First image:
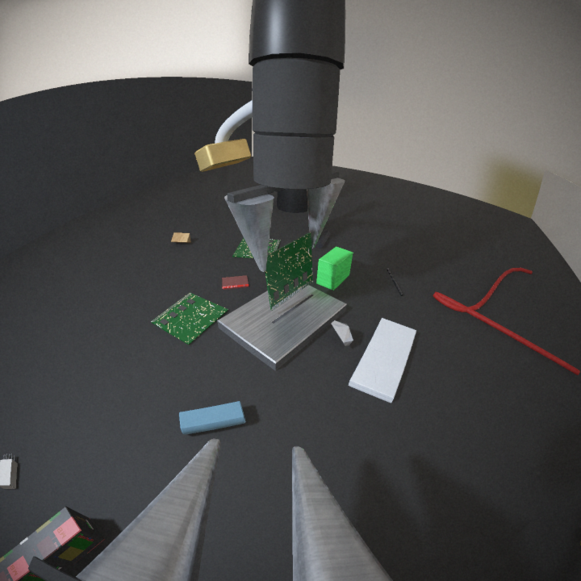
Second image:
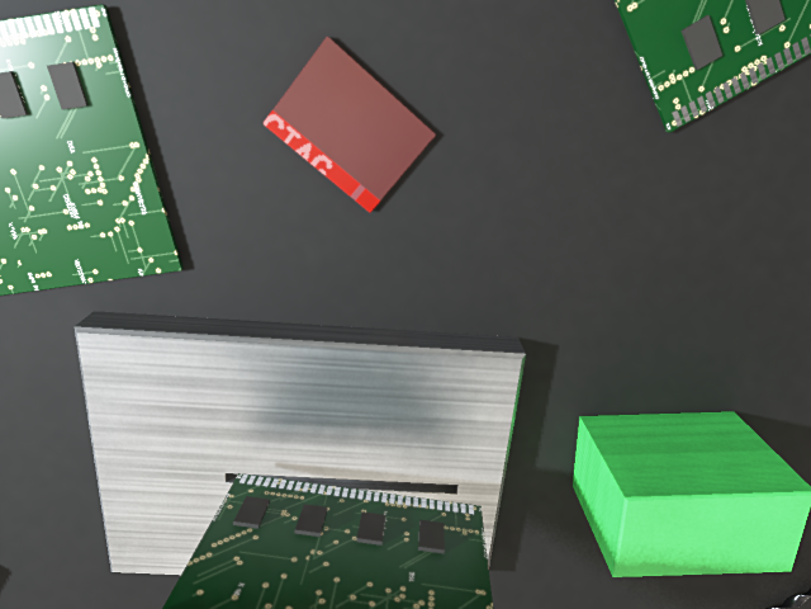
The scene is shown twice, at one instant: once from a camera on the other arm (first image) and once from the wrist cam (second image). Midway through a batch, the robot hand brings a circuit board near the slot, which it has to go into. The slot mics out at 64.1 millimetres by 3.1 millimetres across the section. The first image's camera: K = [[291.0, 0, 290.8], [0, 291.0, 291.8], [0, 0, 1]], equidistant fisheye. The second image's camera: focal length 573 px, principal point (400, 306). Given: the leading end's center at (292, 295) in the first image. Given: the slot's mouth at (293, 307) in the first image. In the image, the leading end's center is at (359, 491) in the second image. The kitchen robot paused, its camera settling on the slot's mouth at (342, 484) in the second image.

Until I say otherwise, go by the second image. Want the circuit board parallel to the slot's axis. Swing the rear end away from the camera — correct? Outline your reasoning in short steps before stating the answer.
If it were straight, the circuit board would be seen about 40° from end-on
It's seen about 36° from end-on
Its rear end leans 40 - 36 = 4° toward the camera, so its leading end points away from the camera
Final answer: yes

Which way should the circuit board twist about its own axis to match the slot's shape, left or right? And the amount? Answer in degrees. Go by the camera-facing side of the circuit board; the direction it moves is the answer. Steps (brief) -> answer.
Across its leading end, its midline runs from (242, 476) to (476, 507)
Matched to the slot, that would run from (242, 480) to (477, 503)
So it's rolled about 2° right
Final answer: left, 2°

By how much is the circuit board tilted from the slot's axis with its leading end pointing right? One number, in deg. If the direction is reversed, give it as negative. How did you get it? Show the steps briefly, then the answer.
Leading end at (359, 491)
30 mm back along its center line: (340, 580)
If it were straight, that would be at (351, 588)
The difference has a component of 11.6 px left
At about 4.83 px/mm, that's 11.6 / 4.83 = 2.4 mm
Its rear end leans asin(2.4 / 30) = 5° that way, so its leading end points right
Final answer: 5

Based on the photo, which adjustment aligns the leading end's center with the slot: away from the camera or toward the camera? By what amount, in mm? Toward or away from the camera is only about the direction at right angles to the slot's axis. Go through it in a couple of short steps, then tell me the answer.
The second image: leading end at (359, 491), slot at (342, 484)
The first image: leading end at (292, 295), slot at (293, 307)
Let g be the gap along the axis, d the offset away from the second image's camera, and s the offset to the right in the second image
s ≈ 4.7 mm
In the second image it looks 1.4 mm out along the axis: 0.63 g + 0.77 d - 0.02 s = 1.4
In the first image it looks 12.7 mm out along the axis: 0.78 g - 0.41 d + 0.47 s = 12.7
Solving: g = 10.1 mm, d = -6.3 mm
Final answer: away, 6.3 mm

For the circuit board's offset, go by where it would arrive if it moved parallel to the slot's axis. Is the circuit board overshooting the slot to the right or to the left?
right
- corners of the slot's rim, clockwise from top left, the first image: (271, 321), (311, 294), (313, 295), (273, 323)
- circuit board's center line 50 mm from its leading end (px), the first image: (289, 253)
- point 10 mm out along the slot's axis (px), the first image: (294, 300)
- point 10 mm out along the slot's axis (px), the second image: (339, 509)
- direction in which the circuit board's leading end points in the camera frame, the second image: [0.06, -0.30, 0.95]
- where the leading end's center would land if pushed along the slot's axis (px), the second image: (361, 466)
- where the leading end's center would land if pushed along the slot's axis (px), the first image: (292, 303)

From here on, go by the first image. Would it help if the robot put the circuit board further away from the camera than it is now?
No

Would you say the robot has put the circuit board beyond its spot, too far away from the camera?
Yes
